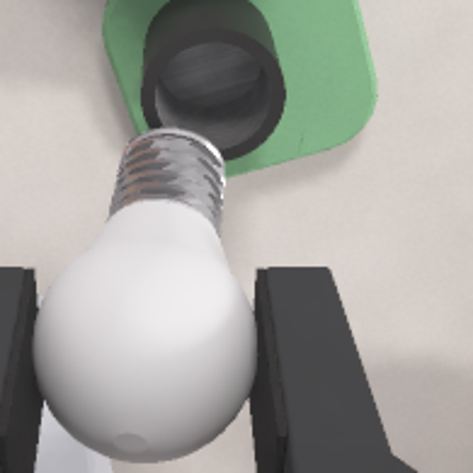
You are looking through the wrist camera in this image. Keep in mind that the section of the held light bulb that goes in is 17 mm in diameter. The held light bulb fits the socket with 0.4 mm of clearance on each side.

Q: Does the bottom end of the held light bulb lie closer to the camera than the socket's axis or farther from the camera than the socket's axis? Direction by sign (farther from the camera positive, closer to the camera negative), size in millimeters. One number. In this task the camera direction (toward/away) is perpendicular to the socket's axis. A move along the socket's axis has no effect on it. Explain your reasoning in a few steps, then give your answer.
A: Leading end at [173, 165], socket at [213, 97]
Gap along the axis ≈ 2.3 mm
Pushed straight in, it lands at [173, 159]
Its miss has a component of 59.7 px farther from the camera
Scale that way ≈ 5.84 px/mm
Offset = 59.7 / 5.84 = 10.2 mm
So: 10.2

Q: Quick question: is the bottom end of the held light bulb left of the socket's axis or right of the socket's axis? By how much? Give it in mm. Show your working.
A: Leading end at [173, 165], socket at [213, 97]
Gap along the axis ≈ 2.3 mm
Pushed straight in, it lands at [173, 159]
Its miss has a component of 42.9 px left
Scale that way ≈ 6.41 px/mm
Offset = 42.9 / 6.41 = 6.7 mm
So: left, 6.7 mm

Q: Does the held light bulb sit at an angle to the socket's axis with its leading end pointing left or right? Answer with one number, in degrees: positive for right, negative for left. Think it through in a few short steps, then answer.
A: Leading end at [173, 165]
50 mm back along its center line: [131, 441]
If it were straight, that would be at [174, 365]
The difference has a component of 50.4 px left
At about 8.63 px/mm, that's 50.4 / 8.63 = 5.8 mm
Its rear end leans asin(5.8 / 50) = 7° that way, so its leading end points right
So: 7

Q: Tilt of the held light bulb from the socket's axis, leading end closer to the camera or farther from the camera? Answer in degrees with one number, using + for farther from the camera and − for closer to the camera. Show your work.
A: Leading end at [173, 165]
50 mm back along its center line: [131, 441]
If it were straight, that would be at [174, 365]
The difference has a component of 86.3 px farther from the camera
At about 6.79 px/mm, that's 86.3 / 6.79 = 12.7 mm
Its rear end leans asin(12.7 / 50) = 15° that way, so its leading end points closer to the camera
So: -15

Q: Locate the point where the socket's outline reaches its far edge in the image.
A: [215, 149]

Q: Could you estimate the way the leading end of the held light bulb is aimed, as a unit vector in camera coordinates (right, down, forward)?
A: [0.11, -0.67, 0.73]

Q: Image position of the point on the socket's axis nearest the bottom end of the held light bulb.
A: [213, 103]
